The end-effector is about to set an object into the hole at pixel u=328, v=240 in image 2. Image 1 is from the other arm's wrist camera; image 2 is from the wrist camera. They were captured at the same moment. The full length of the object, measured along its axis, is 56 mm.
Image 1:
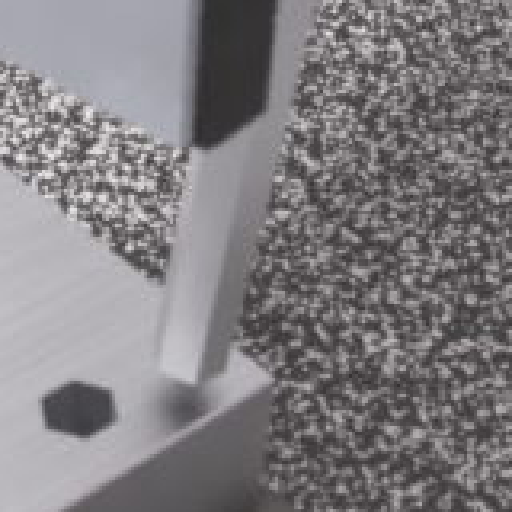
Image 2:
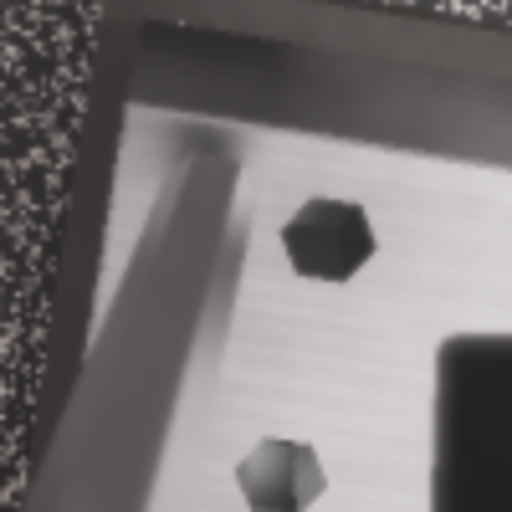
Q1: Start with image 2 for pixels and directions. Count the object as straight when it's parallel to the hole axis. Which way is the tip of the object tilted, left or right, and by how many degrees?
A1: Right, 7 degrees
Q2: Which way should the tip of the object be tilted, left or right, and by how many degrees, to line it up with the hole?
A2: Left, 7 degrees
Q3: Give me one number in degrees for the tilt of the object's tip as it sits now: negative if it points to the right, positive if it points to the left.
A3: -7°
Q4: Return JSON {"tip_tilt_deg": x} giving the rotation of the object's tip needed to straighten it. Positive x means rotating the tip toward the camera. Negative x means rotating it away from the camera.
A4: {"tip_tilt_deg": 3}
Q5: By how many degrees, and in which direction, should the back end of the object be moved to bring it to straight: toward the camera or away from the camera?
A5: 3°, away from the camera
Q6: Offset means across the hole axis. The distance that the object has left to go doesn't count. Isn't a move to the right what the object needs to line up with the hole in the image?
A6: Yes
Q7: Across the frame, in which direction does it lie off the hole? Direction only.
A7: left
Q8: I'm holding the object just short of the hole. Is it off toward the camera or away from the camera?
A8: It's off toward the camera.
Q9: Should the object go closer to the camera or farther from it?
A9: Farther
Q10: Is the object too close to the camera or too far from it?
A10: Too close
